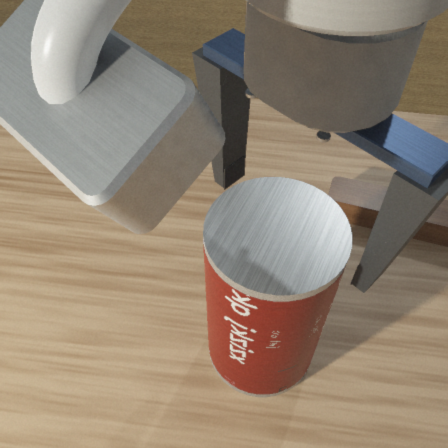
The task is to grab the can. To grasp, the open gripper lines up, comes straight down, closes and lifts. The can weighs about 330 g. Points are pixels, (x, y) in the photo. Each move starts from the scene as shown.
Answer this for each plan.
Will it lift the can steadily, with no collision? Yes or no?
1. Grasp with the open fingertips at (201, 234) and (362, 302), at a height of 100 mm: Yes
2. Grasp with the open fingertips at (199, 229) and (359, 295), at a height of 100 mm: Yes
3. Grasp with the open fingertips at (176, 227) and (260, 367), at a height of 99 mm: No
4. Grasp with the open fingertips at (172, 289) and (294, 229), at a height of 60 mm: No
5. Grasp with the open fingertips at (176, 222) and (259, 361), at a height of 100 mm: No
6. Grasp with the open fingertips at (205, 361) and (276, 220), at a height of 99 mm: No
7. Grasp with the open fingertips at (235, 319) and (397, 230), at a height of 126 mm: No
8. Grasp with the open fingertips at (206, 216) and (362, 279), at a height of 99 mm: Yes
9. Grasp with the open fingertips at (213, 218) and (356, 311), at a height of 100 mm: Yes
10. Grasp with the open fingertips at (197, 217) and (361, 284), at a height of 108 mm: Yes
